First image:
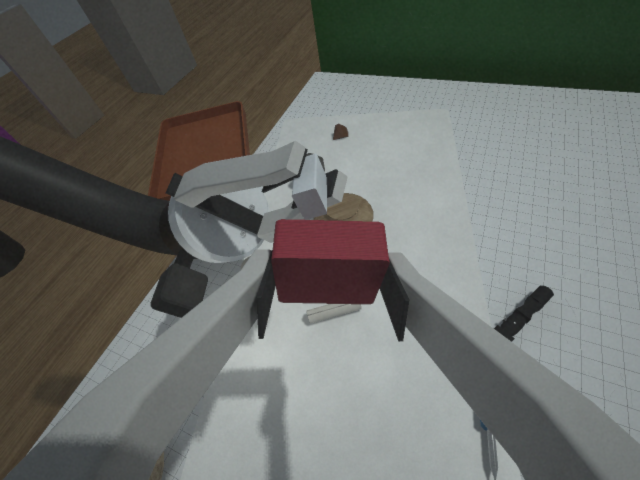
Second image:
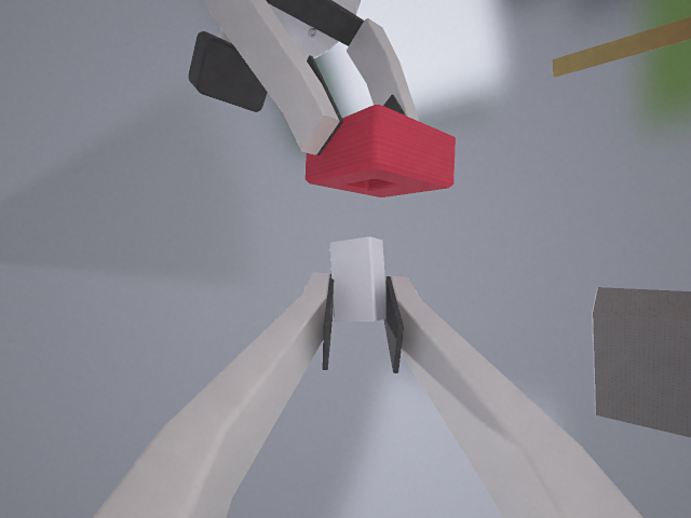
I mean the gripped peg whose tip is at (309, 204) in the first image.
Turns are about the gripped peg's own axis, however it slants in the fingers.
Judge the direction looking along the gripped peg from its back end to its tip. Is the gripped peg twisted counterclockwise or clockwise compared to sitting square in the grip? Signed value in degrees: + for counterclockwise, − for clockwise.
28.7

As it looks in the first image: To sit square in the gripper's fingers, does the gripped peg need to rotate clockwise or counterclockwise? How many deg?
28.7 deg counterclockwise

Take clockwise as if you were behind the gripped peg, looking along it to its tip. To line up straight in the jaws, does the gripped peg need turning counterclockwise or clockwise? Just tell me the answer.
Clockwise
